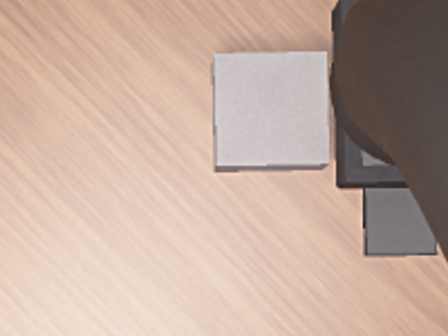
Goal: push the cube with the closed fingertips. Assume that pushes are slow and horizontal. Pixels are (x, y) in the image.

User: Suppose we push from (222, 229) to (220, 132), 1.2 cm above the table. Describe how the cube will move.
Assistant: It slides, and turns clockwise by about 40° (seen from above).
